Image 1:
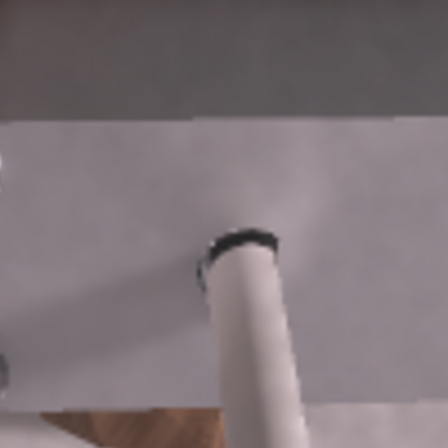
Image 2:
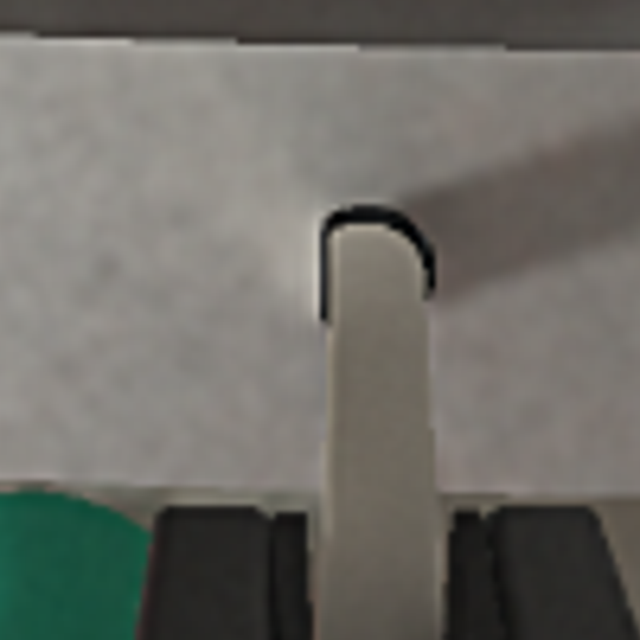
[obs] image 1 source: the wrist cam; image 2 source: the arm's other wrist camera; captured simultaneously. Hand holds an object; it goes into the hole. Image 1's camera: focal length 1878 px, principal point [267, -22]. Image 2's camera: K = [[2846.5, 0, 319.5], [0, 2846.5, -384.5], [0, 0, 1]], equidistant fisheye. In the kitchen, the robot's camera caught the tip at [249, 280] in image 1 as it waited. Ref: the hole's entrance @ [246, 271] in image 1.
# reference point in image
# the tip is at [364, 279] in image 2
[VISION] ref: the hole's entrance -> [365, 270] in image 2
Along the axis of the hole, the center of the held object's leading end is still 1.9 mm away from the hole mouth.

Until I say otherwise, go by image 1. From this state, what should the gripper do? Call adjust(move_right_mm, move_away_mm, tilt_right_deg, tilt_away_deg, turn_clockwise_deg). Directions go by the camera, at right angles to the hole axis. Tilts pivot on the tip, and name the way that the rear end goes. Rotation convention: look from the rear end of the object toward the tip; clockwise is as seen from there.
adjust(-0.1, -0.1, 0, 0, 0)
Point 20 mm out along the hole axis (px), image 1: [262, 378]
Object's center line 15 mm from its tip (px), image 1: [261, 361]
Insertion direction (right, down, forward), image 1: [-0.09, -0.39, 0.92]
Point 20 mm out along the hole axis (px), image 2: [366, 377]
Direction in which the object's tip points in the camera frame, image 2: [0.01, -0.14, 0.99]
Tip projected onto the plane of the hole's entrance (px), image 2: [364, 270]
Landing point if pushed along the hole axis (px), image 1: [247, 271]
